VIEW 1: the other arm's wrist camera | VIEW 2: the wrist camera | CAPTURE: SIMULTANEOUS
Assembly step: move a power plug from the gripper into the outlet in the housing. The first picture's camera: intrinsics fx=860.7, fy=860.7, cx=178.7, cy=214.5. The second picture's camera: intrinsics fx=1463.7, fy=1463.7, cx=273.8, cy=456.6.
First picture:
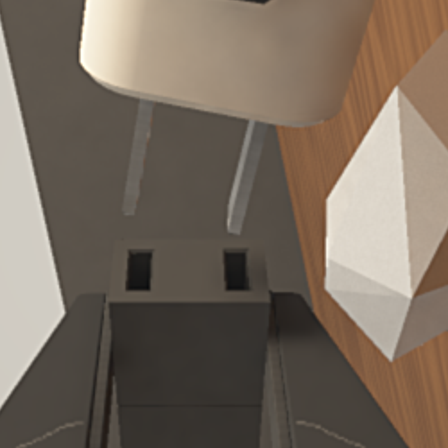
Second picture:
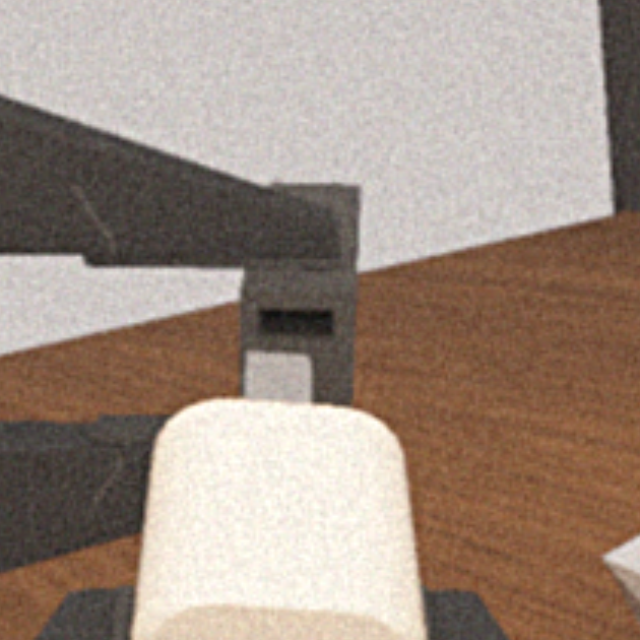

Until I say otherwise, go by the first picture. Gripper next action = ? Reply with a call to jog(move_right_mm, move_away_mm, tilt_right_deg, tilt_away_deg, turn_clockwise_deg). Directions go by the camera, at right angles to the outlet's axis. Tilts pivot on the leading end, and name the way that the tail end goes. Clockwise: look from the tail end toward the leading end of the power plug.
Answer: jog(0.8, 1.8, -10, -4, -5)
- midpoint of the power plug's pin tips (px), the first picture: (182, 211)
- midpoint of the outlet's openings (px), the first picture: (189, 269)
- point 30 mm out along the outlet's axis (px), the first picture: (187, 63)
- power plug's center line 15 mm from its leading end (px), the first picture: (205, 101)
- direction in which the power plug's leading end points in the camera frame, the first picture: [-0.17, 0.82, 0.55]
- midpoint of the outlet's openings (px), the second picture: (295, 380)
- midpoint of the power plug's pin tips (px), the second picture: (272, 411)
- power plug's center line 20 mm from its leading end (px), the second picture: (271, 531)
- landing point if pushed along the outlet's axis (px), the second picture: (279, 372)
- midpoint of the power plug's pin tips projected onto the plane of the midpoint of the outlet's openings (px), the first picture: (182, 278)
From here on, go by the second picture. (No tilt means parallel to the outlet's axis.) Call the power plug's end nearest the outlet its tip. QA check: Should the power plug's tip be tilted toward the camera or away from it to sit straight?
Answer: The tip should be tilted 10° away from the camera.
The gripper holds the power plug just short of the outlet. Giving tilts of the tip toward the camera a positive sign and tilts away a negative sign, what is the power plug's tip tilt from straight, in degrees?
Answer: +10°
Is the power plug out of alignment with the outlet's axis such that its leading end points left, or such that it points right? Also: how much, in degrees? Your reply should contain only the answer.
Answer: 5 degrees left
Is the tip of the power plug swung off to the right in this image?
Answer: No.
